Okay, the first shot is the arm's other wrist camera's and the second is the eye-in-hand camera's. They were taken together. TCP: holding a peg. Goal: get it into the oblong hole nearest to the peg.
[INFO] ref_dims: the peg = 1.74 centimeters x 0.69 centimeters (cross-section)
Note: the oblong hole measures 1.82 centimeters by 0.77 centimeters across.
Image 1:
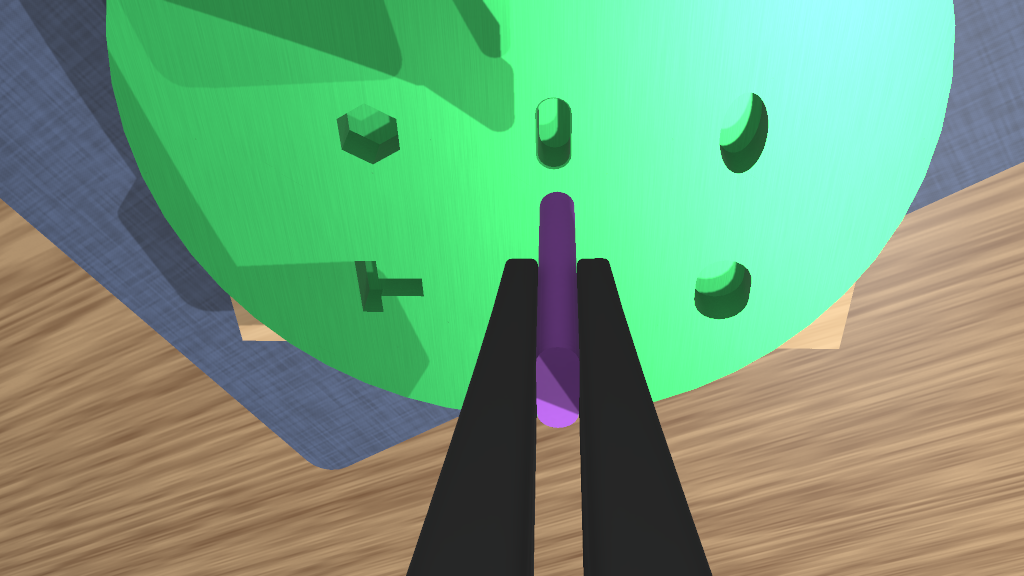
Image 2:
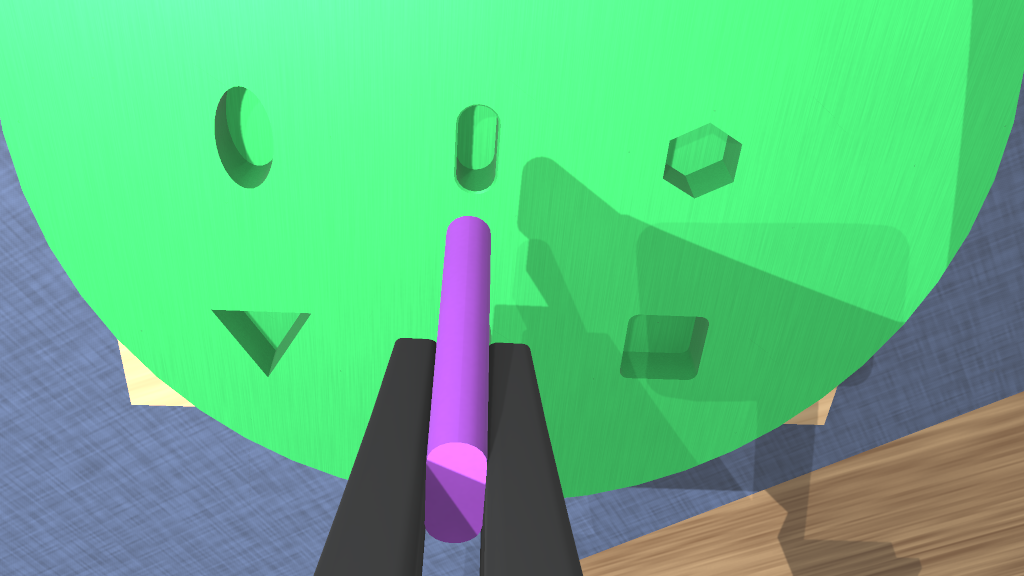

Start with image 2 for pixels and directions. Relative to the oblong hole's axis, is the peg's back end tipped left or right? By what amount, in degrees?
1 degree left
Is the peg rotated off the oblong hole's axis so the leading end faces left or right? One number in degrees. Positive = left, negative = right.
-1
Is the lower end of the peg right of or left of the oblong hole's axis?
Left
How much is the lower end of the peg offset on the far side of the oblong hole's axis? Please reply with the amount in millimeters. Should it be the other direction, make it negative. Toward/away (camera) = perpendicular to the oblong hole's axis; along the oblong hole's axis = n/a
0
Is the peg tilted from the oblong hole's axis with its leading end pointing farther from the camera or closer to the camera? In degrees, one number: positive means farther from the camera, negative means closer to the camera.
-2
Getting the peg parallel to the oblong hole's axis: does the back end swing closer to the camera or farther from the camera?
Closer
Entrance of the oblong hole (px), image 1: (553, 134)
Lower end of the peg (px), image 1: (557, 229)
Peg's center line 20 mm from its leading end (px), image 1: (557, 288)
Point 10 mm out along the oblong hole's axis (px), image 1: (552, 156)
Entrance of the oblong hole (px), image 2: (477, 150)
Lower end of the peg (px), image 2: (467, 262)
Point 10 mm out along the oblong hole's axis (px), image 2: (477, 174)
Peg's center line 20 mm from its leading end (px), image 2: (462, 344)
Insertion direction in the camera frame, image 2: [-0.03, -0.57, 0.82]
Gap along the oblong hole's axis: 39 mm
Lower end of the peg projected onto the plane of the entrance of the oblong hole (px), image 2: (468, 151)
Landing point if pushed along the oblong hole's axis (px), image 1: (560, 133)
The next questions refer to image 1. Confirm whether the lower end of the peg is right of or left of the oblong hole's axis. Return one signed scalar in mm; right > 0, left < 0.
2
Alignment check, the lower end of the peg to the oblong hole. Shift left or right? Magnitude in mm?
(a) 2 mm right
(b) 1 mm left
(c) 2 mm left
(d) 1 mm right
c
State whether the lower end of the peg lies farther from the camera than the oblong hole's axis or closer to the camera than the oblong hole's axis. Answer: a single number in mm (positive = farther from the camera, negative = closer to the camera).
0
